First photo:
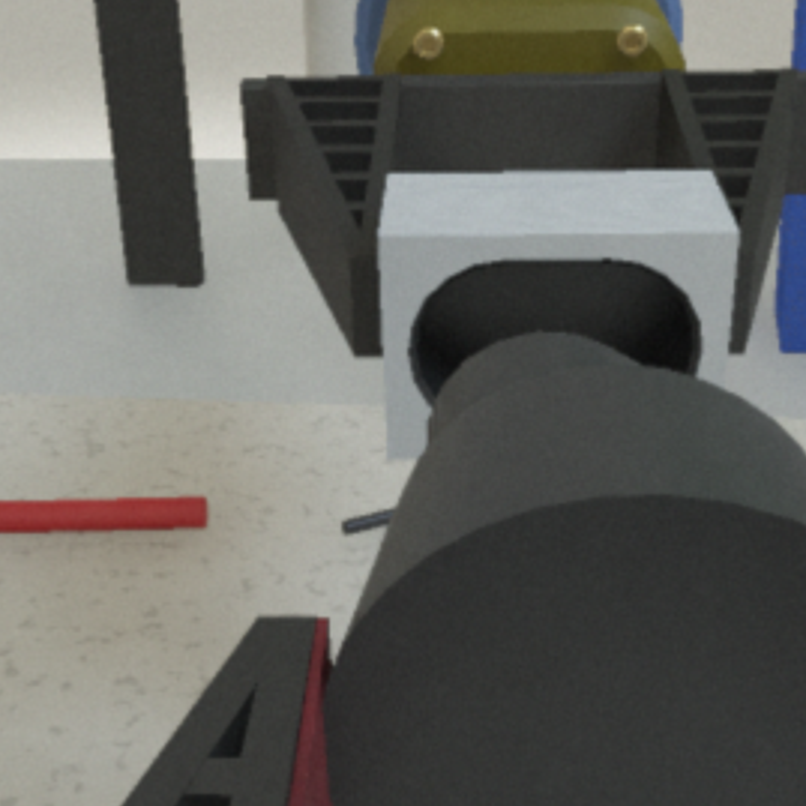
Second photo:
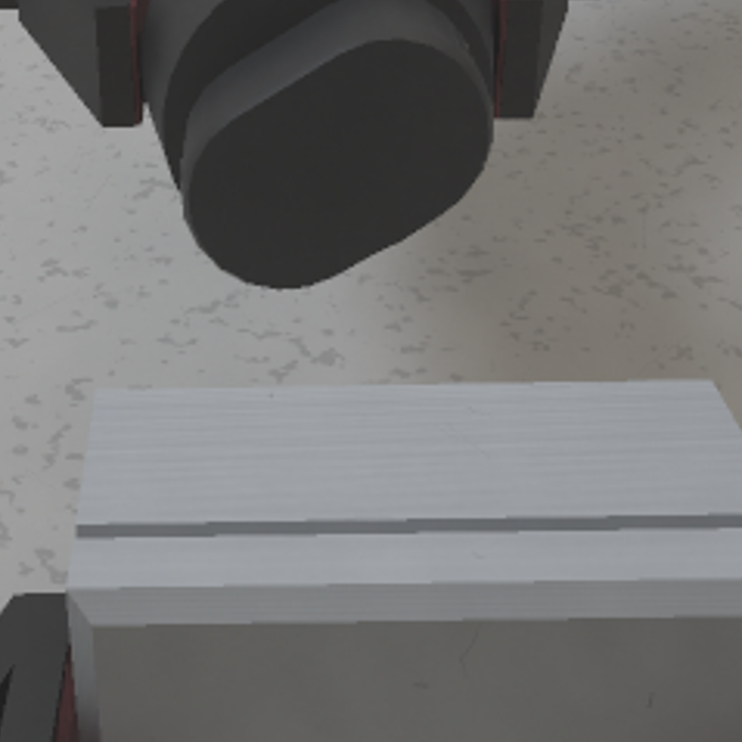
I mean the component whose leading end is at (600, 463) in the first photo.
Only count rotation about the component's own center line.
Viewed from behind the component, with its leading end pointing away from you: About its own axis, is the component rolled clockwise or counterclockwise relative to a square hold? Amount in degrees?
31 degrees clockwise

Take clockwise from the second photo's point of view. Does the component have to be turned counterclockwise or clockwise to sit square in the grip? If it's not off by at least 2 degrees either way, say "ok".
clockwise

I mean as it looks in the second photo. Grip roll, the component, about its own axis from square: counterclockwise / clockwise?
counterclockwise
